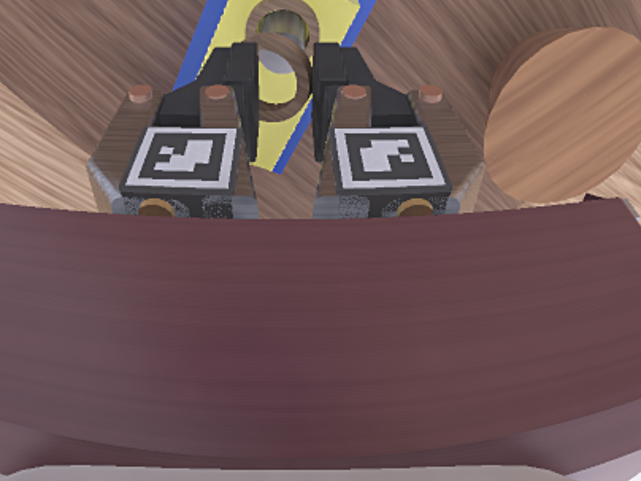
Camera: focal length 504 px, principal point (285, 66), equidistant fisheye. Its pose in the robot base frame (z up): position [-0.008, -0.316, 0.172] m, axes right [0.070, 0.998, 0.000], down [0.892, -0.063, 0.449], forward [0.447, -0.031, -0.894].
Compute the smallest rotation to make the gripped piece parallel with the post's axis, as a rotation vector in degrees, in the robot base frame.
[-18, 6, 0]
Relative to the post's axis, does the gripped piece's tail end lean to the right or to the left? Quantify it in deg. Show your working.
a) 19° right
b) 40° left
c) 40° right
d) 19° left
Leading end at (271, 74)
10 mm back along its center line: (257, 89)
If it were straight, that would be at (270, 93)
The difference has a component of 13.6 px to the left
At about 4.25 px/mm, that's 13.6 / 4.25 = 3.2 mm
Its tail end leans asin(3.2 / 10) = 19° that way, so its leading end points to the right
Answer: d
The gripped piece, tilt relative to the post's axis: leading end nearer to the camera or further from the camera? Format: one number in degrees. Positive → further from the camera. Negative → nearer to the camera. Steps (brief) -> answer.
Leading end at (271, 74)
10 mm back along its center line: (257, 89)
If it were straight, that would be at (270, 93)
The difference has a component of 2.7 px nearer to the camera
At about 3.7 px/mm, that's 2.7 / 3.7 = 0.7 mm
Its tail end leans asin(0.7 / 10) = 4° that way, so its leading end points further from the camera
Answer: 4
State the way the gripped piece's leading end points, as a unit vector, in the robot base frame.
[0.11, 0.31, -0.94]
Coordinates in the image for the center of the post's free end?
(282, 53)
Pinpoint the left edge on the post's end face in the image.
(259, 52)
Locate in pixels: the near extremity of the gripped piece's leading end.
(274, 32)
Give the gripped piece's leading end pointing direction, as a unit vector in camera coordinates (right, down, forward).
[0.32, -0.35, 0.88]
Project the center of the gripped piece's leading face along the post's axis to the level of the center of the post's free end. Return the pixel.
(272, 53)
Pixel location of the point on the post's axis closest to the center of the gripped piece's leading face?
(281, 74)
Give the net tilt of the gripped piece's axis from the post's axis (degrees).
19°
